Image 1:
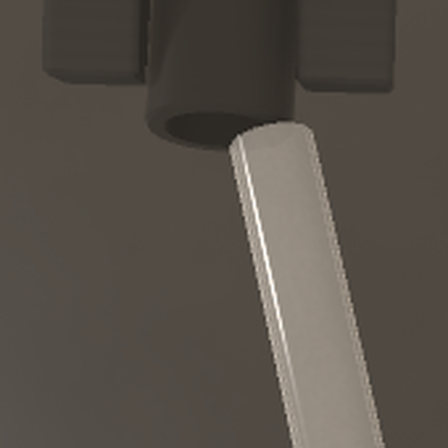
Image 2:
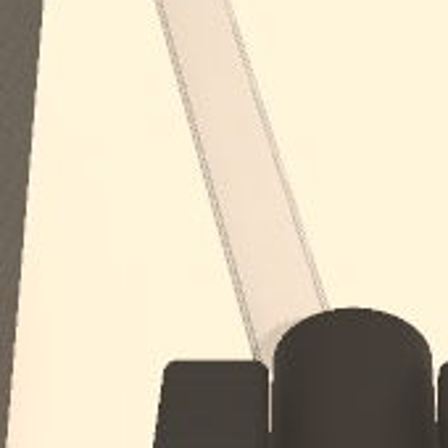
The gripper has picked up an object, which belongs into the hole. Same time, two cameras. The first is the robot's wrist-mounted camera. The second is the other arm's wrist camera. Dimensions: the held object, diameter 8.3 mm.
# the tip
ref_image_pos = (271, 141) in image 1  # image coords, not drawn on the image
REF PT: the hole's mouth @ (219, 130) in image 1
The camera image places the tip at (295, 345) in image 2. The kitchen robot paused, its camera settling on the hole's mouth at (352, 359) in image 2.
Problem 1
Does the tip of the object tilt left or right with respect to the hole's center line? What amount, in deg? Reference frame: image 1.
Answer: left, 14 deg
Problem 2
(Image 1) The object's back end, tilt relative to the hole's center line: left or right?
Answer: right
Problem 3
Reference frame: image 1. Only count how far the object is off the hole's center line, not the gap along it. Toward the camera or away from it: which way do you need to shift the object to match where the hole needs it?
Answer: Away
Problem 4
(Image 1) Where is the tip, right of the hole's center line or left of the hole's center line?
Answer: right
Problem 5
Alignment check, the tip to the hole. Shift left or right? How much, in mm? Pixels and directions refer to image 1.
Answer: left, 5 mm
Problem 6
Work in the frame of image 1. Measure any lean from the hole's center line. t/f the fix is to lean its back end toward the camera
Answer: false
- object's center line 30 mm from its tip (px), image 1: (334, 428)
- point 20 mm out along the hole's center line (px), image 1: (209, 326)
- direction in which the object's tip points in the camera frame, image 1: [-0.23, -0.94, 0.25]
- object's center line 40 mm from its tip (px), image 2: (209, 57)
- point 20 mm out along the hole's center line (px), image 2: (349, 209)
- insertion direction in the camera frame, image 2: [0.00, 0.58, -0.81]
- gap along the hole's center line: 1 mm
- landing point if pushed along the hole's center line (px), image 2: (295, 355)
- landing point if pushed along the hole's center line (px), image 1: (272, 129)
